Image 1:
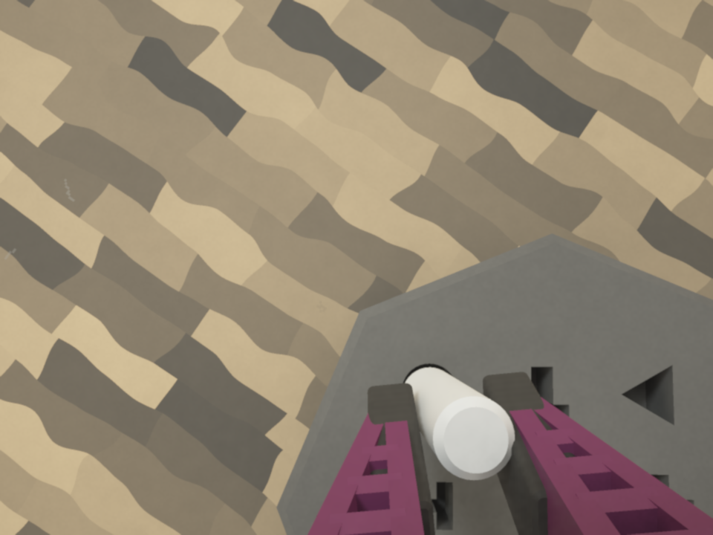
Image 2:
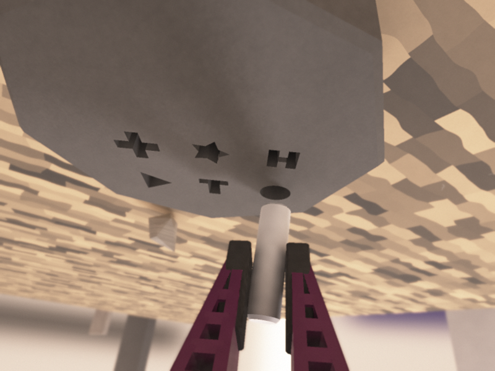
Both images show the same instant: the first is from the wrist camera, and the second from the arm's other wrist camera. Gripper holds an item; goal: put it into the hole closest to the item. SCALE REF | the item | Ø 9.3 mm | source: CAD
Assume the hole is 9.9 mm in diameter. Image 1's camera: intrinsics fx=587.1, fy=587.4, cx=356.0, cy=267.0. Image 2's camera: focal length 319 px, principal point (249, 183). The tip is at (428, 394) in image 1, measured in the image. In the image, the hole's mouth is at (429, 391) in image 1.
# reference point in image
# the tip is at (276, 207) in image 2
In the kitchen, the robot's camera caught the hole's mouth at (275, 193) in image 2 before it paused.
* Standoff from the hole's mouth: 5.1 mm
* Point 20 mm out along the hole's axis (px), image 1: (443, 410)
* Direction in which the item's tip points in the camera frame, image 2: [0.15, -0.86, 0.49]
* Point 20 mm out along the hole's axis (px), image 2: (271, 253)
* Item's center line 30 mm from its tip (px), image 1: (468, 433)

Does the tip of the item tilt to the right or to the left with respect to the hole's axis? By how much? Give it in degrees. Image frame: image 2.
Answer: Right, 3°

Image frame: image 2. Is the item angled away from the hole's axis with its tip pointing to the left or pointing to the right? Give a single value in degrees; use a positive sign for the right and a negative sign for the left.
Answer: 3
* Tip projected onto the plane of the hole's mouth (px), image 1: (426, 390)
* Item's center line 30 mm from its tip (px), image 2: (264, 307)
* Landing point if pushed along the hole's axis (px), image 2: (277, 193)

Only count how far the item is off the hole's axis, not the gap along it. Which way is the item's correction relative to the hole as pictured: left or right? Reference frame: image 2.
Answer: Left
